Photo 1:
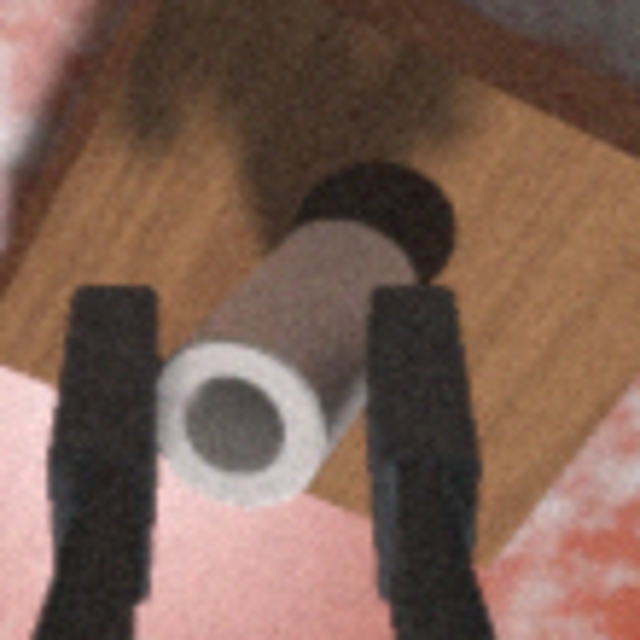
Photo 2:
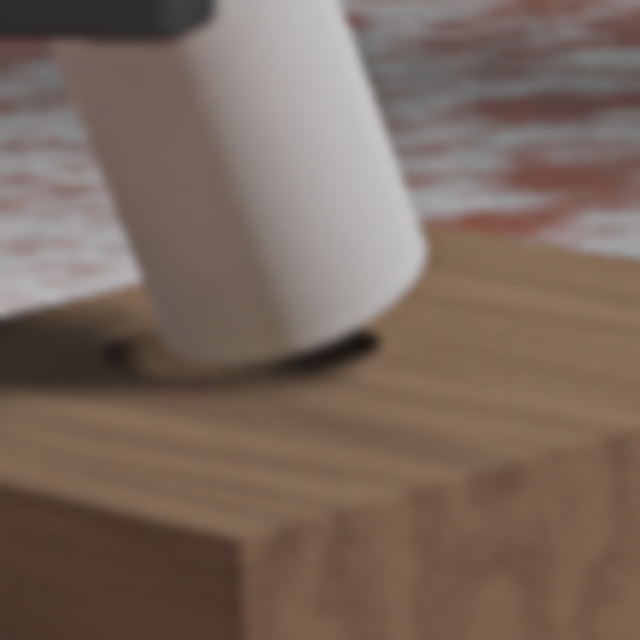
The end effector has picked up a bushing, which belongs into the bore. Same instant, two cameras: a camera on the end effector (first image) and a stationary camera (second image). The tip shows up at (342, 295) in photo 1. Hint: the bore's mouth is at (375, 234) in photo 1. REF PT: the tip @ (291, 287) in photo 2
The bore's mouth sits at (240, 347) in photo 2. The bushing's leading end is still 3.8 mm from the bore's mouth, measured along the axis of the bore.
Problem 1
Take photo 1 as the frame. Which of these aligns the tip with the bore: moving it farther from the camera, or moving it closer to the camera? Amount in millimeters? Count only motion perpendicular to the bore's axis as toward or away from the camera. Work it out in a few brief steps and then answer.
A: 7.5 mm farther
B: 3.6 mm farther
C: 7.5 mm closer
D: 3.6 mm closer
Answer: Photo 1: tip at (342, 295), bore at (375, 234)
Photo 2: tip at (291, 287), bore at (240, 347)
Let g be the gap along the axis, d the offset away from photo 1's camera, and s the offset to the right in photo 1
s ≈ -3.3 mm
In photo 1 it looks 5.0 mm out along the axis: 0.51 g + 0.86 d + 0.02 s = 5.0
In photo 2 it looks 2.9 mm out along the axis: 0.98 g - 0.05 d + 0.21 s = 2.9
Solving: g = 3.9 mm, d = 3.6 mm
Answer: D
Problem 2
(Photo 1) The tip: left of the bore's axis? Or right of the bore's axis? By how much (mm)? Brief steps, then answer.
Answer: Tip at (342, 295), bore at (375, 234)
Gap along the axis ≈ 3.8 mm
Pushed straight in, it lands at (340, 272)
Its miss has a component of 37.4 px left
Scale that way ≈ 11.39 px/mm
Offset = 37.4 / 11.39 = 3.3 mm
Answer: left, 3.3 mm
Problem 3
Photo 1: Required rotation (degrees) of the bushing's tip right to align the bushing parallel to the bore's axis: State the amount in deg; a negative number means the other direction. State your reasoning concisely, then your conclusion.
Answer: Tip at (342, 295)
20 mm back along its center line: (266, 386)
If it were straight, that would be at (351, 434)
The difference has a component of 80.2 px left
At about 12.92 px/mm, that's 80.2 / 12.92 = 6.2 mm
Its rear end leans asin(6.2 / 20) = 18° that way, so its tip points right
Answer: -18
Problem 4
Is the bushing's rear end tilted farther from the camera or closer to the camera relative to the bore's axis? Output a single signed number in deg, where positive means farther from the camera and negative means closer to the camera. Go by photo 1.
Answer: -13
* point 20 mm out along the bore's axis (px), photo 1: (388, 364)
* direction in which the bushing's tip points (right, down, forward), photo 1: [0.33, -0.35, 0.88]
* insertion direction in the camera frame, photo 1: [0.00, -0.54, 0.84]
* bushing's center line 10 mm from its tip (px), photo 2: (228, 115)
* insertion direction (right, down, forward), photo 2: [0.05, 0.99, 0.12]
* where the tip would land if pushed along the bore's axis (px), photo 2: (295, 362)
